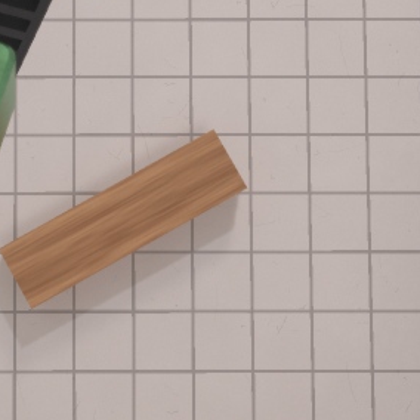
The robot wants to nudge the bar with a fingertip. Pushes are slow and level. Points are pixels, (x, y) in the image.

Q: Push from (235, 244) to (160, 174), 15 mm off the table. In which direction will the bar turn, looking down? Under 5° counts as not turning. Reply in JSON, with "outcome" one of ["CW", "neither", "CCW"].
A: {"outcome": "CCW"}
